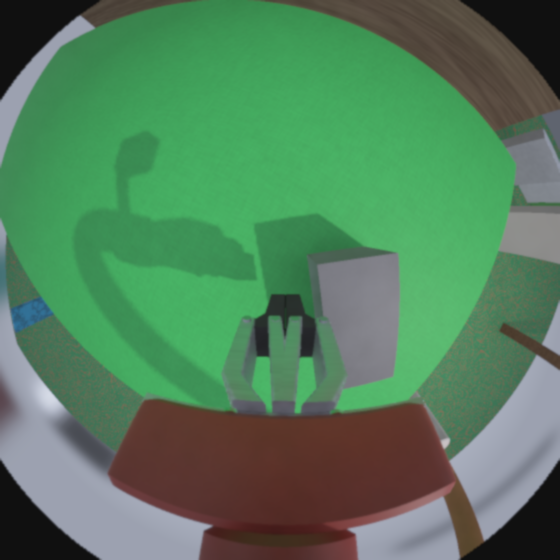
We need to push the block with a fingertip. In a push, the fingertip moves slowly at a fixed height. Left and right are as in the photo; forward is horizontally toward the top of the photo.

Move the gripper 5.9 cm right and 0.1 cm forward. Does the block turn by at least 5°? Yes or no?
Yes
